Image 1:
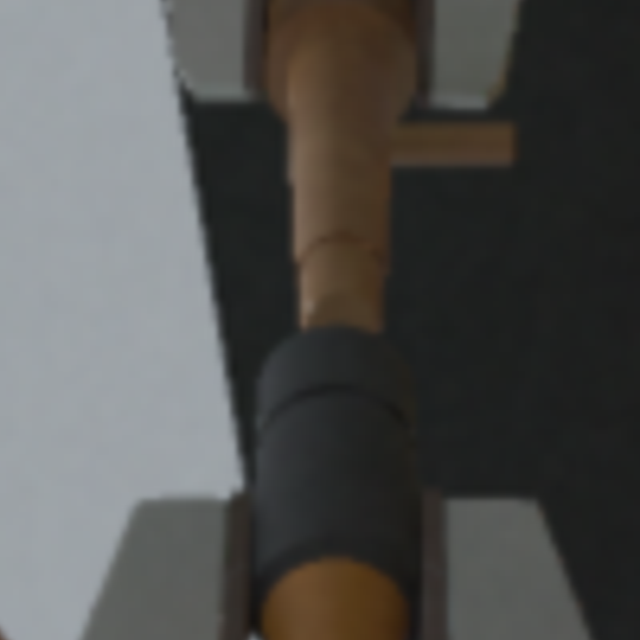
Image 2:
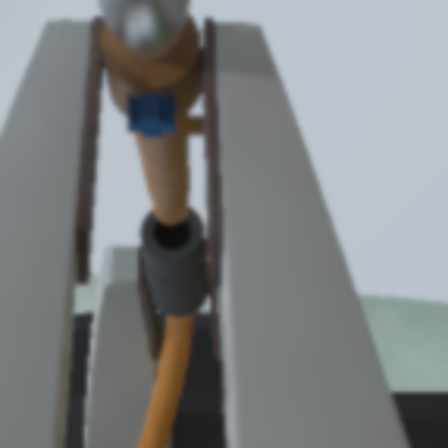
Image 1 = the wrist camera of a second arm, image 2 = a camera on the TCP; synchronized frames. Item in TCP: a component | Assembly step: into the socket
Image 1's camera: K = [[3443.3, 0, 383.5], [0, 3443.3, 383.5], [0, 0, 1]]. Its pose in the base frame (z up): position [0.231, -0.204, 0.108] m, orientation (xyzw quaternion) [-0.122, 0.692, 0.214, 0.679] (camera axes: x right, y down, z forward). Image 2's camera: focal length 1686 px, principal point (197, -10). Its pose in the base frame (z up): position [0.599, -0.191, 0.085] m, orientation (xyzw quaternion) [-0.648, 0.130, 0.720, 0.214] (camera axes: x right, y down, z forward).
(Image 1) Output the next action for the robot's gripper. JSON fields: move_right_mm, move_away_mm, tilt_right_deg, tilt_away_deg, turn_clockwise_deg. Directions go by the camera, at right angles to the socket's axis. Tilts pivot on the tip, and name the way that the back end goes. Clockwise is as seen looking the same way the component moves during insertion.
{"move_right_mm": -0.2, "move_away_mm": 0.0, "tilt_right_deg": 0, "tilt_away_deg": 0, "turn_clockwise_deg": 0}
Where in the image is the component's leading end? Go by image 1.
(341, 322)
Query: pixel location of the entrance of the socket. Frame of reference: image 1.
(336, 390)
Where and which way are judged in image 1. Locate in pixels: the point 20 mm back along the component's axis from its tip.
(341, 176)
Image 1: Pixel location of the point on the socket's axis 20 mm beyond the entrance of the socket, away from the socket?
(337, 233)
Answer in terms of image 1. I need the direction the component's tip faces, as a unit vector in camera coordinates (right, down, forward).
[0.01, 0.46, -0.89]
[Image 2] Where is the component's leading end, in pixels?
(171, 208)
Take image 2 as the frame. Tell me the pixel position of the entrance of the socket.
(172, 231)
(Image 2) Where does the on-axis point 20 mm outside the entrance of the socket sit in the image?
(164, 172)
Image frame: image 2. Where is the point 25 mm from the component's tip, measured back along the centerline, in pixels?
(161, 126)
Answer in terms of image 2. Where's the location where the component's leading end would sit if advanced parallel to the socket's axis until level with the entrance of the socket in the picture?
(174, 231)
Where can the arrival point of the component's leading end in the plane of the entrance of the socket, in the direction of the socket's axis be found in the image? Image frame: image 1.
(341, 390)
